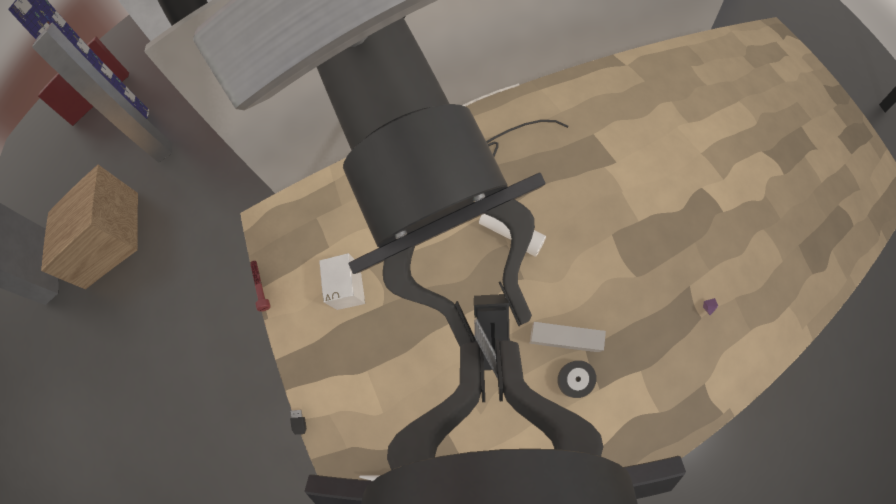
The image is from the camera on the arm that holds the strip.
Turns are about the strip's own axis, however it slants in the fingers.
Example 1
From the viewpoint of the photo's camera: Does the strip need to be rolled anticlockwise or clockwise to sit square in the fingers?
Clockwise

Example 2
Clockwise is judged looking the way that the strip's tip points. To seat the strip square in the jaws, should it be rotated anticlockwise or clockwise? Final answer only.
Clockwise

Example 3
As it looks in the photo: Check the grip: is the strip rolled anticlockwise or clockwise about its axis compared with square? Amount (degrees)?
Anticlockwise, 25 deg
